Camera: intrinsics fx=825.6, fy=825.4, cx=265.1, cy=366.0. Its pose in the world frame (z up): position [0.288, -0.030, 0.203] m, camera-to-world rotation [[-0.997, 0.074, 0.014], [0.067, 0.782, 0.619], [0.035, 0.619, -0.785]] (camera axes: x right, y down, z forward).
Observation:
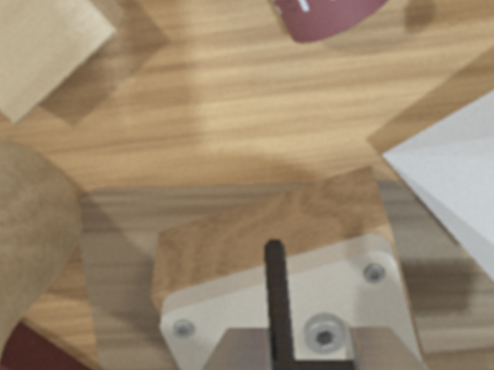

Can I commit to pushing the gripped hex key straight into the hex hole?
Not yet. Swing the gripped hex key's back end 9.1° toward the viewer, pivoting on its tip. Roll it 19.0° anticlockwise, as seen from its back end. Shift the gripped hex key 8.5 mm to the right and 36.7 mm away from the viewer. Then guide it straight in.

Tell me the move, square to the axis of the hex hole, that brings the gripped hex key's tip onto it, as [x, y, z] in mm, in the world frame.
[-10.8, 36.1, 0.0]

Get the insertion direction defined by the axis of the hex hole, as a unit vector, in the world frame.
[0.00, 0.00, -1.00]

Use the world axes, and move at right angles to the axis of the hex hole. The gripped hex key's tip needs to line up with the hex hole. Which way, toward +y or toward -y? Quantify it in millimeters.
36.1 mm +y

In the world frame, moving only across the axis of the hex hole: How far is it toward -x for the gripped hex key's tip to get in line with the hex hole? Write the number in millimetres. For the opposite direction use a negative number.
10.8

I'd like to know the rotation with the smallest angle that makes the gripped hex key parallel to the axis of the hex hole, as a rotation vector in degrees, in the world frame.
[9, 0, 0]
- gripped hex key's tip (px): (274,245)
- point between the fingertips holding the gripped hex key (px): (307,345)
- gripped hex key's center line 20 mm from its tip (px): (279,315)
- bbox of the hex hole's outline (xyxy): [316, 332, 334, 346]
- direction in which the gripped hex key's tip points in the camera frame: [-0.04, -0.73, 0.68]

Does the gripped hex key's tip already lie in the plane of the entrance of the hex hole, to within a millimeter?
no
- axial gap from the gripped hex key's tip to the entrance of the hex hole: 16.1 mm
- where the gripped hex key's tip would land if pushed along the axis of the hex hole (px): (270,207)
